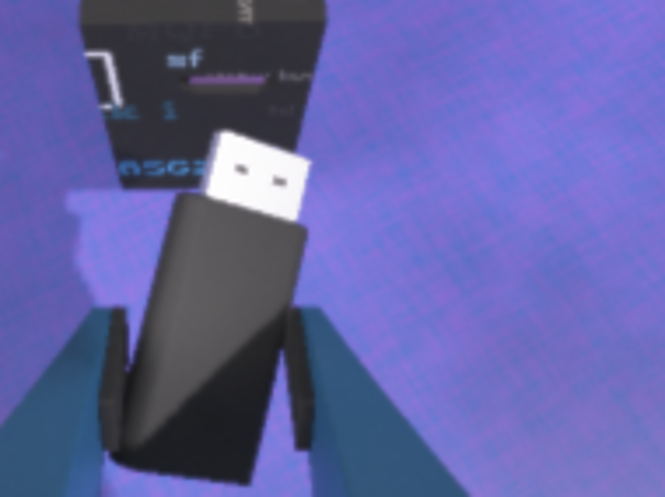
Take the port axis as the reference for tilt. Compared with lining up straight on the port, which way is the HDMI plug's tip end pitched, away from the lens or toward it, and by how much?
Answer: Toward the lens, 15°

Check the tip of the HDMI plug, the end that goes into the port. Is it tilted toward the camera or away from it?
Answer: Toward the camera

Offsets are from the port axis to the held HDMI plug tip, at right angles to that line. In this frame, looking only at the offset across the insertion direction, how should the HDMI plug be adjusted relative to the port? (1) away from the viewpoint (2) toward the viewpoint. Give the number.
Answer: 1

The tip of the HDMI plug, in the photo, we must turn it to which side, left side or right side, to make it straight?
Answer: left

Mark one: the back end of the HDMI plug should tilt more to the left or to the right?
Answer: right

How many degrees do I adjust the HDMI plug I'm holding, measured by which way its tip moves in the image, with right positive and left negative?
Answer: -16°

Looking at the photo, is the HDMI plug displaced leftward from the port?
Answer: No
